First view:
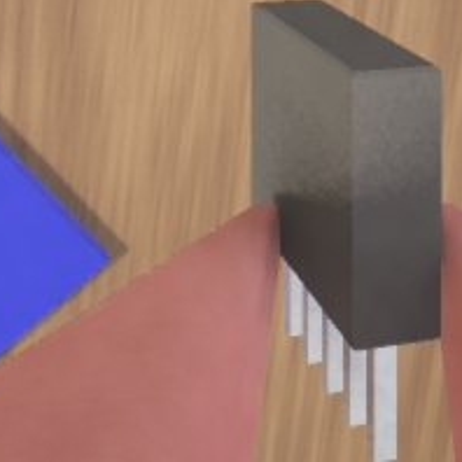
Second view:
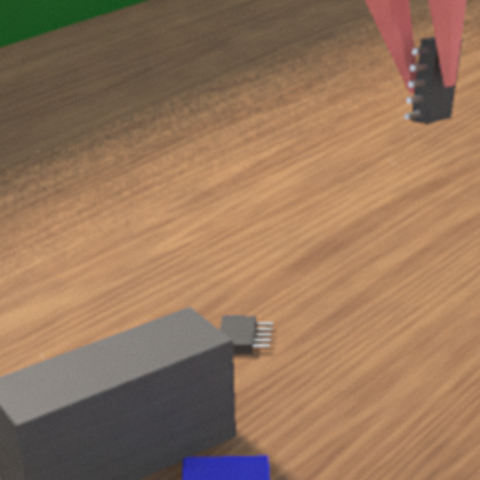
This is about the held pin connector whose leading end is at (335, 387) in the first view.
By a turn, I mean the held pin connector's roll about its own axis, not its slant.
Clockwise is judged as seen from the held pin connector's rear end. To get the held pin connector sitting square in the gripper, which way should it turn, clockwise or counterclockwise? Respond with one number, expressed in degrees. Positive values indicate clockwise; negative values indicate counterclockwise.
18

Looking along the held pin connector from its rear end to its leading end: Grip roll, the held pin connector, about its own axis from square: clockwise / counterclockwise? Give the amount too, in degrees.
counterclockwise, 18°

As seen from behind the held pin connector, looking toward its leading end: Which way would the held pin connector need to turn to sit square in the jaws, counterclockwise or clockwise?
clockwise

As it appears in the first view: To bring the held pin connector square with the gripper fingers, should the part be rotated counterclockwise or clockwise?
clockwise
